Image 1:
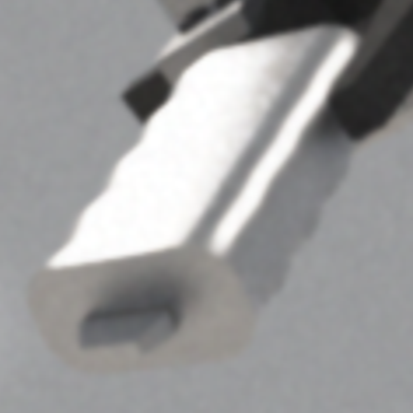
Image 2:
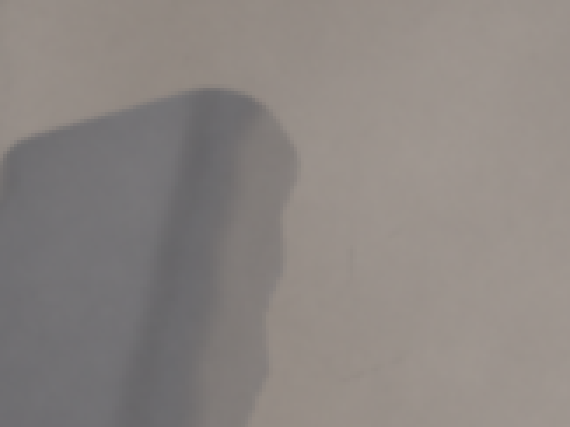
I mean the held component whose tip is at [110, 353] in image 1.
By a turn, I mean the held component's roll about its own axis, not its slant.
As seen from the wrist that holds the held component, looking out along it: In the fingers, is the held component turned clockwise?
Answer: No
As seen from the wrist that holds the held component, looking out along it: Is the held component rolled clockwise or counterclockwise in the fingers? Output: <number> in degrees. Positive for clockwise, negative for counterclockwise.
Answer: -17.4
